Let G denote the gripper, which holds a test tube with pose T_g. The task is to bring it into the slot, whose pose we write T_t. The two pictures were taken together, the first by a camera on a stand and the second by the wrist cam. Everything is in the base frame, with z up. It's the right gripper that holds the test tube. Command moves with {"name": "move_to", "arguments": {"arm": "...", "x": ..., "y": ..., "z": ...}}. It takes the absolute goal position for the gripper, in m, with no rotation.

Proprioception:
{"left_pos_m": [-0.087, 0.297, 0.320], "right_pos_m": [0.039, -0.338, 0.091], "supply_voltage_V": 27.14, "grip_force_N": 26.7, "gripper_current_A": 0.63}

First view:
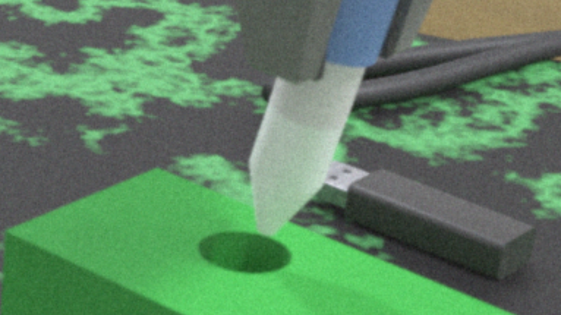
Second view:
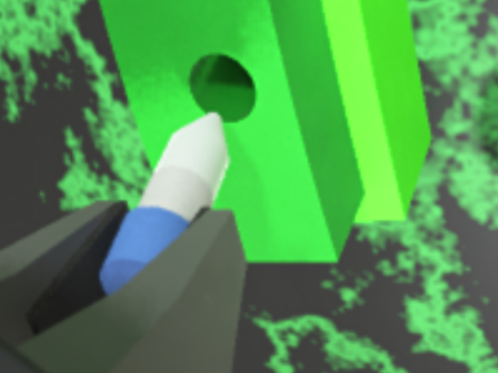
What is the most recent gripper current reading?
0.63 A
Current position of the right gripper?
[0.039, -0.338, 0.091]
